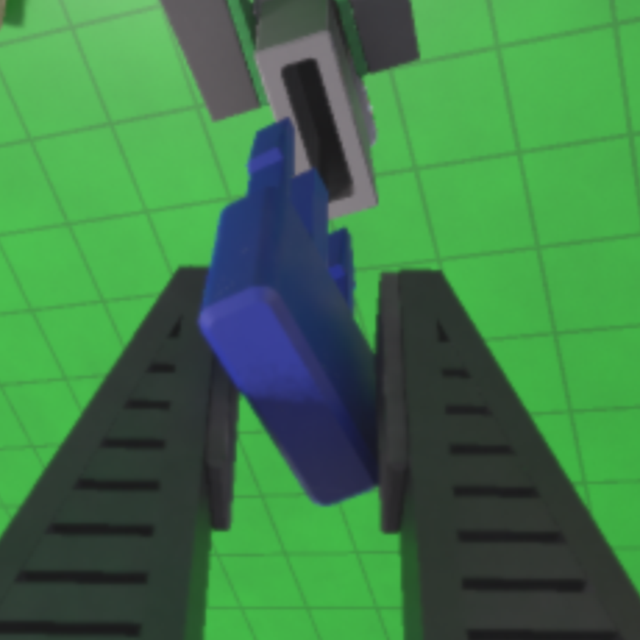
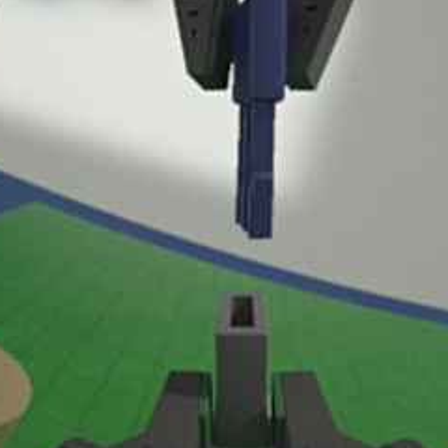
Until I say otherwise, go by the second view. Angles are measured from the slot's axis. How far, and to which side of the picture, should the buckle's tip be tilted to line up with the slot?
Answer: 1.5° to the right
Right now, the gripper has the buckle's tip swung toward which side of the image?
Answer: Left
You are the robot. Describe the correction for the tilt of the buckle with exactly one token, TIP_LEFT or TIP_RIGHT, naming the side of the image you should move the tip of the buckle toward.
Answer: TIP_RIGHT
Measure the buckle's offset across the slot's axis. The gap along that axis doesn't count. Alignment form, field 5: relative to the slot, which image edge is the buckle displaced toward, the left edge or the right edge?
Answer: Right edge
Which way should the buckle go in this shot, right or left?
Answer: It should go left.
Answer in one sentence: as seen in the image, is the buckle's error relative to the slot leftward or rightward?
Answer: Its error is rightward.
